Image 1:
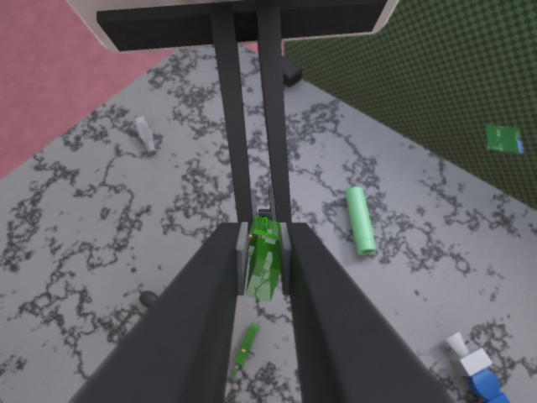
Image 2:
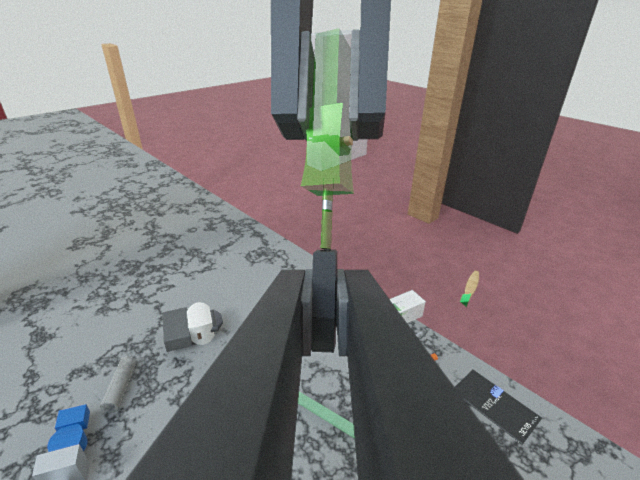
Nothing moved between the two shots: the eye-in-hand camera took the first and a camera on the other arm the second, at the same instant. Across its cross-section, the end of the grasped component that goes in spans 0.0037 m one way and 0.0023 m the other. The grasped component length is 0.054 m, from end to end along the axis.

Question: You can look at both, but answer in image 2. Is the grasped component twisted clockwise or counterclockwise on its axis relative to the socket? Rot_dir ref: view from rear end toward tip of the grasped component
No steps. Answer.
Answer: Clockwise
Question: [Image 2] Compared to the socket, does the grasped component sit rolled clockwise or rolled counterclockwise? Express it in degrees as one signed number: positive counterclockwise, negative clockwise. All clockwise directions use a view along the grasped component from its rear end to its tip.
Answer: -17
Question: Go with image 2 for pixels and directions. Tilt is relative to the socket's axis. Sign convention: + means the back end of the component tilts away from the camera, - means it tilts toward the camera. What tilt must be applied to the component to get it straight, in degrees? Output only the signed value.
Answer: -11
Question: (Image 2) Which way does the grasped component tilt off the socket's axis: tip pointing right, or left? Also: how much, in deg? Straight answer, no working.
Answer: Left, 1°
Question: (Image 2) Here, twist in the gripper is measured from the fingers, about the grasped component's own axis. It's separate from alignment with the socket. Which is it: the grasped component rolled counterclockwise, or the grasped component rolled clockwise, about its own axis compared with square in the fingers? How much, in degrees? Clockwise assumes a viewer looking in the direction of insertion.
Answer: Clockwise, 17°
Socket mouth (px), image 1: [264, 220]
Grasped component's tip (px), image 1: [264, 220]
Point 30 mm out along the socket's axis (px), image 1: [264, 229]
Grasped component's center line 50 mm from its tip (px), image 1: [263, 276]
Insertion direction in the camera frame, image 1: [-0.02, -0.04, 1.00]
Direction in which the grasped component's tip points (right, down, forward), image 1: [-0.02, -0.24, 0.97]
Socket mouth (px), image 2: [325, 250]
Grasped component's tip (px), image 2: [325, 248]
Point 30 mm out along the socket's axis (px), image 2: [327, 124]
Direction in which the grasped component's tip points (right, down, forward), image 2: [-0.04, 0.99, -0.13]
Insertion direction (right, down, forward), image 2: [-0.02, 1.00, 0.07]
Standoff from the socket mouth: 0.4 mm
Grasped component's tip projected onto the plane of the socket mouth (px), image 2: [325, 250]
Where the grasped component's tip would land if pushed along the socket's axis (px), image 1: [264, 220]
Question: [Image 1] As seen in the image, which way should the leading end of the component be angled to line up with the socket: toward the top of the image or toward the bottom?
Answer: bottom
